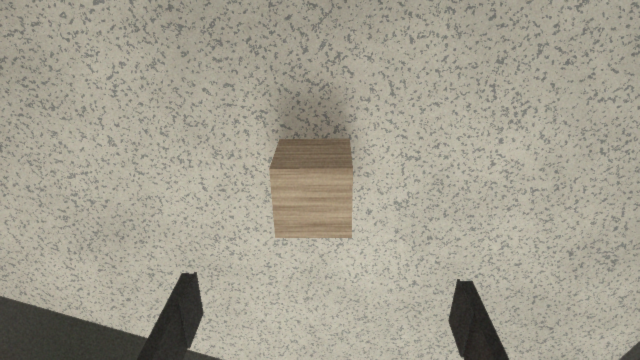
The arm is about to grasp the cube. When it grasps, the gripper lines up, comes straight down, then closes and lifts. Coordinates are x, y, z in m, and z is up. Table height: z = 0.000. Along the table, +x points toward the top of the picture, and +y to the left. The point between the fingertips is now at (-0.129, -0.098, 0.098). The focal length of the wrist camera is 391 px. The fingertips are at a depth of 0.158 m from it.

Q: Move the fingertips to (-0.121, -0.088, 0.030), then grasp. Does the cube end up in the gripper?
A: Yes.
